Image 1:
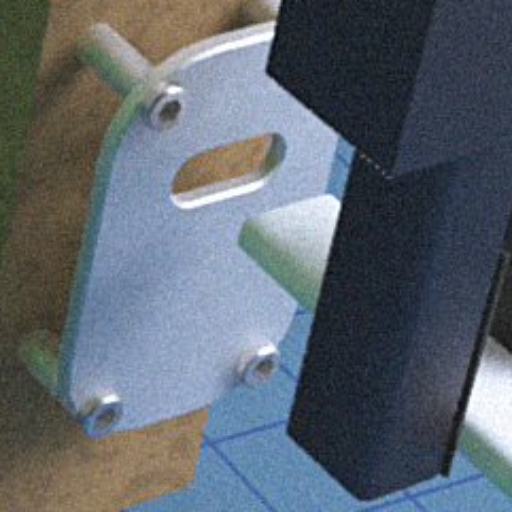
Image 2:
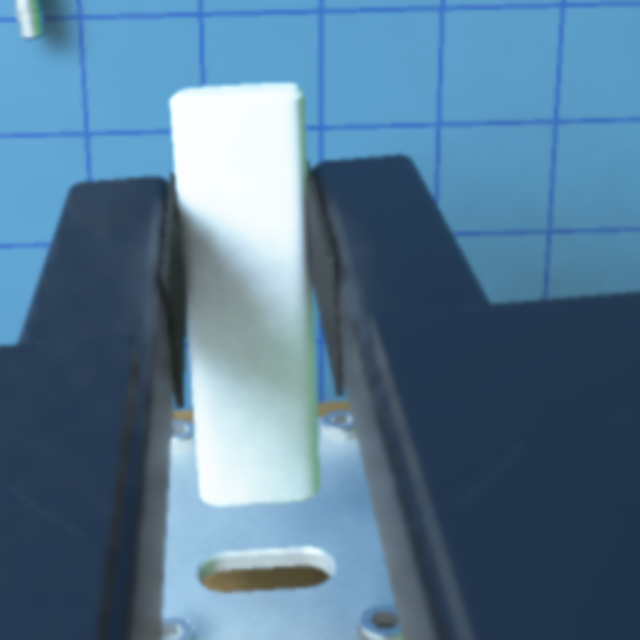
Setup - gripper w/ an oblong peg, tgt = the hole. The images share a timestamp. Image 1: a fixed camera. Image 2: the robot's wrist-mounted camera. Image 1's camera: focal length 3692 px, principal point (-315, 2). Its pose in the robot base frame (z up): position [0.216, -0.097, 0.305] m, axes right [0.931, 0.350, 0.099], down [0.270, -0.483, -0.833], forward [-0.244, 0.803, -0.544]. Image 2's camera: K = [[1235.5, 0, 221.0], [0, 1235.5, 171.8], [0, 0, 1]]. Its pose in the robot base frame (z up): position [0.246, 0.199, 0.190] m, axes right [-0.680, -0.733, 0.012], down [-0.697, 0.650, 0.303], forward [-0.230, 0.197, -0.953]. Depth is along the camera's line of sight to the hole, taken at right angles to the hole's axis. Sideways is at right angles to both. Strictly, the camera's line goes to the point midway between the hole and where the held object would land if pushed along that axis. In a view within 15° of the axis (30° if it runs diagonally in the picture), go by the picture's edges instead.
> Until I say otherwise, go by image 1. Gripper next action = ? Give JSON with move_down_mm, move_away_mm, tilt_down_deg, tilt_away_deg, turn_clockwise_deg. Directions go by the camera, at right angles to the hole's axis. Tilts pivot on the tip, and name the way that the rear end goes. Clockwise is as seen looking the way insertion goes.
{"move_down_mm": 0.0, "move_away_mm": 0.0, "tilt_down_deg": 0, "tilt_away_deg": 0, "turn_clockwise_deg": 0}
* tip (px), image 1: (283, 219)
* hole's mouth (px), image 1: (228, 170)
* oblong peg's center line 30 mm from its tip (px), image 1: (454, 374)
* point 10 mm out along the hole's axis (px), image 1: (281, 218)
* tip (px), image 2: (260, 494)
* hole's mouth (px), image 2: (265, 569)
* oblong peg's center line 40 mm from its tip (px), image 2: (241, 168)
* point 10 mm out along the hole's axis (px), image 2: (261, 496)
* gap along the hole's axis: 10 mm
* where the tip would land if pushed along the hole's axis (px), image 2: (265, 569)
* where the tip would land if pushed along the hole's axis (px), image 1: (229, 169)
